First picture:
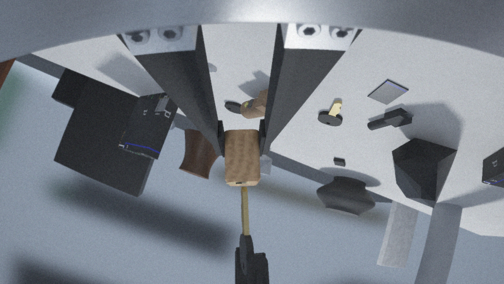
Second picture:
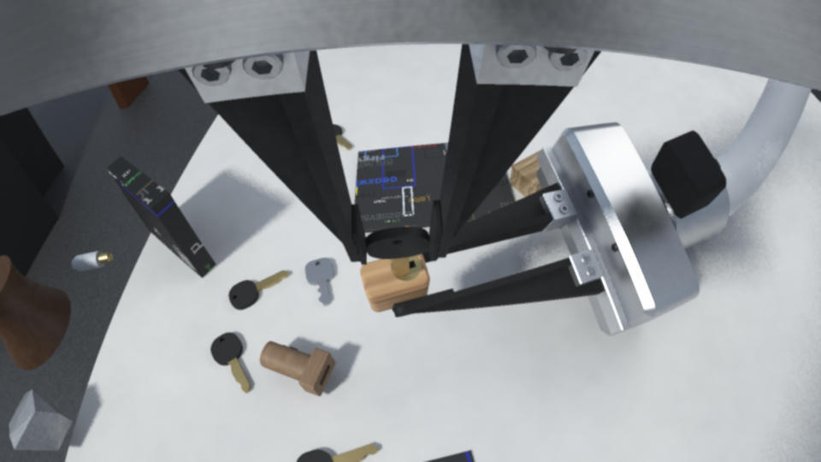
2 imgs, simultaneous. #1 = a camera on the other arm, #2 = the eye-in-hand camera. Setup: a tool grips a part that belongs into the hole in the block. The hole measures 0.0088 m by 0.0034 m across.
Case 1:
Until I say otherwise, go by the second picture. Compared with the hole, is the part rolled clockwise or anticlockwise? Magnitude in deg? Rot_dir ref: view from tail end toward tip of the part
10° clockwise
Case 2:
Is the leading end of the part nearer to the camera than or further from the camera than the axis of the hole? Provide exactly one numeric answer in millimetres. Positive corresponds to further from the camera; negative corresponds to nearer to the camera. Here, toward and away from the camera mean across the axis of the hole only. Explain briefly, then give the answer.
The second picture: tip at (399, 272), hole at (406, 266)
The first picture: tip at (243, 186), hole at (238, 183)
Let g be the gap along the axis, d the offset away from the second picture's camera, and s the offset to the right in the second picture
s ≈ -3.0 mm
In the second picture it looks -2.9 mm out along the axis: 0.3 g + 0.95 d + 0.02 s = -2.9
In the first picture it looks 2.2 mm out along the axis: 1.0 g - 0.02 d - 0.09 s = 2.2
Solving: g = 1.9 mm, d = -3.6 mm
Answer: -3.6
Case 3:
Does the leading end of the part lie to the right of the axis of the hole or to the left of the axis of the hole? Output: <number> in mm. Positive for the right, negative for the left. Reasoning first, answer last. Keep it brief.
Tip at (399, 272), hole at (406, 266)
Gap along the axis ≈ 1.9 mm
Pushed straight in, it lands at (399, 273)
Its miss has a component of 6.5 px to the left
Scale that way ≈ 2.18 px/mm
Offset = 6.5 / 2.18 = 3.0 mm
Answer: -3.0
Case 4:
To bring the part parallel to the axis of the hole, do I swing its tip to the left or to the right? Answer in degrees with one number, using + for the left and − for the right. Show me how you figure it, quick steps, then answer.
Tip at (399, 272)
50 mm back along its center line: (396, 232)
If it were straight, that would be at (397, 231)
The difference has a component of 0.6 px to the left
At about 2.91 px/mm, that's 0.6 / 2.91 = 0.2 mm
Its tail end leans asin(0.2 / 50) = 0° that way
Answer: 0
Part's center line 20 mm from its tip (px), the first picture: (245, 222)
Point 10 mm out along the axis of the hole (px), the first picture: (239, 201)
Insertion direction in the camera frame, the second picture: [-0.01, 0.37, 0.93]
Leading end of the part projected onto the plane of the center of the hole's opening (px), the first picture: (243, 183)
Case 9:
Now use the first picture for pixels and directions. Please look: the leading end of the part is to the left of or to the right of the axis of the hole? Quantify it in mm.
2.7 mm right
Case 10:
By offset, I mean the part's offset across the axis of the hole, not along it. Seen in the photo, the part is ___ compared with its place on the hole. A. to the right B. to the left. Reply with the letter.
A
